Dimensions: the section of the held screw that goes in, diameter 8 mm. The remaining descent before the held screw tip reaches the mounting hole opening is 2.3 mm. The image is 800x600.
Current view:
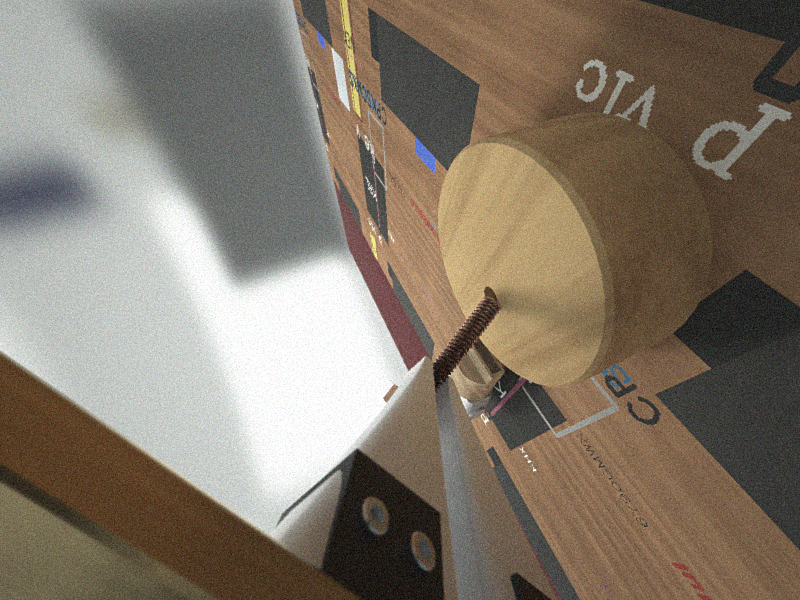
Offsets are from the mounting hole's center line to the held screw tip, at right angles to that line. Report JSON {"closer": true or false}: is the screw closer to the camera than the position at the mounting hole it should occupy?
{"closer": true}
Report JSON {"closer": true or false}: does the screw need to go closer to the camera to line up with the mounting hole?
{"closer": false}
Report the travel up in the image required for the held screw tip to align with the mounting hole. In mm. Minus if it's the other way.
2.4
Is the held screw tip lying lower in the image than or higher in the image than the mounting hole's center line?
Lower
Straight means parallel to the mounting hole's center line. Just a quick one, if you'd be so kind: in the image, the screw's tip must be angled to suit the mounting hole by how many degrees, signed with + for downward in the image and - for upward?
+28°
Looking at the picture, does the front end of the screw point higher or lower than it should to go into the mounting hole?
higher
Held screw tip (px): [492, 302]
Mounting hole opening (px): [490, 296]
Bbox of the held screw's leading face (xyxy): [483, 295, 501, 309]
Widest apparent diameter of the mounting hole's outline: 22 px
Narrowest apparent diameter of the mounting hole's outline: 11 px
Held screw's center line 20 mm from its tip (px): [459, 345]
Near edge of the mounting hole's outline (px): [495, 294]
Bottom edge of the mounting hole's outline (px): [494, 306]
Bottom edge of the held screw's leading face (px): [500, 309]
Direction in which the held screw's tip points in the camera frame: [0.64, -0.75, 0.19]
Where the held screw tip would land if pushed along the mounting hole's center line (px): [497, 300]
